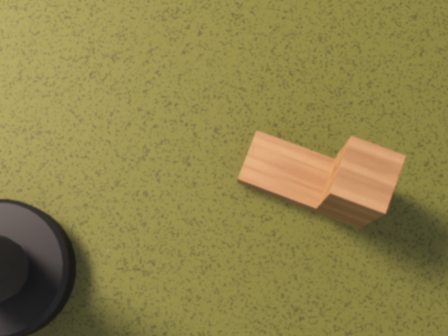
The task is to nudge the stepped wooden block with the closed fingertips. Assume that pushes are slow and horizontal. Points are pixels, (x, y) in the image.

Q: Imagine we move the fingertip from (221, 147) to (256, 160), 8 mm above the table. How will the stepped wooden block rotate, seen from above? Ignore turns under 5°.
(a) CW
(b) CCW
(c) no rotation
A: c
